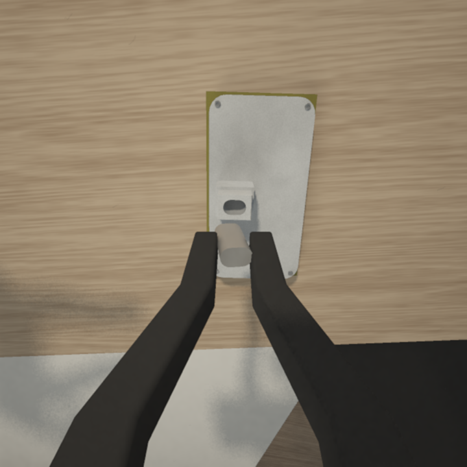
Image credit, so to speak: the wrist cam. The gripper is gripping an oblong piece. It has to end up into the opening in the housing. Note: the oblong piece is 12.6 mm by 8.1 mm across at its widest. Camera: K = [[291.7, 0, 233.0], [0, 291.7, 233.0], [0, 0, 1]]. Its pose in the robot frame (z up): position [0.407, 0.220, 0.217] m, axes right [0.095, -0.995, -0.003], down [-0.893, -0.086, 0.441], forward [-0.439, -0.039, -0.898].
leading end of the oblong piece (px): [227, 231]
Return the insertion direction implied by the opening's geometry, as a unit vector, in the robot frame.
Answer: [-0.11, -0.01, -0.99]
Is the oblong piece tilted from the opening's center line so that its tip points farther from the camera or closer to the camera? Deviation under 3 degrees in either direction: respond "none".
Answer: none
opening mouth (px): [234, 207]
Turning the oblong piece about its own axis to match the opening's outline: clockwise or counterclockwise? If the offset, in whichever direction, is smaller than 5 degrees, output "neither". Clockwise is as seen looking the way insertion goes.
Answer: neither
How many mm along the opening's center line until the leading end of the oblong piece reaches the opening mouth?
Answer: Can't tell exactly from nearly end-on: probably 38 to 57 mm. A side view would help.
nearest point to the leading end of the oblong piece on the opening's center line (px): [234, 230]
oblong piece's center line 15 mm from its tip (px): [231, 243]
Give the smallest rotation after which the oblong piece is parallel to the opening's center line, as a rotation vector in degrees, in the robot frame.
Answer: [-8, 0, 1]
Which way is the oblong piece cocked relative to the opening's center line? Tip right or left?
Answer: left
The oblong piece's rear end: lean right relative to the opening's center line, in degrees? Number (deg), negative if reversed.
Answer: 8
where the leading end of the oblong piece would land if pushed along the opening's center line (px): [229, 208]
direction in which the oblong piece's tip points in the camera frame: [-0.13, -0.35, 0.93]
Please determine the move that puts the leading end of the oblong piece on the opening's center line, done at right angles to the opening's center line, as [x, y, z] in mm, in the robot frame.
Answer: [0.9, -3.2, -0.1]
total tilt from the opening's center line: 8 degrees
